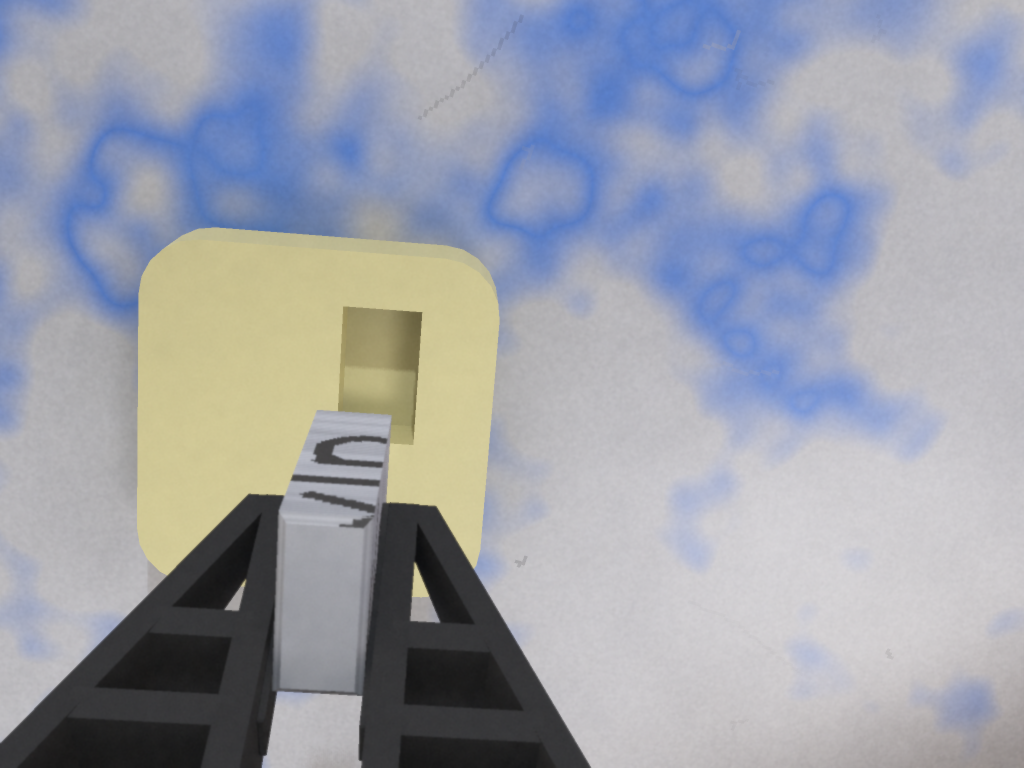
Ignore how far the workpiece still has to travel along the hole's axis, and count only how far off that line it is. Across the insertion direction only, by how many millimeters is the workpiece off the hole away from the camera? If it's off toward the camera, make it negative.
-1 mm
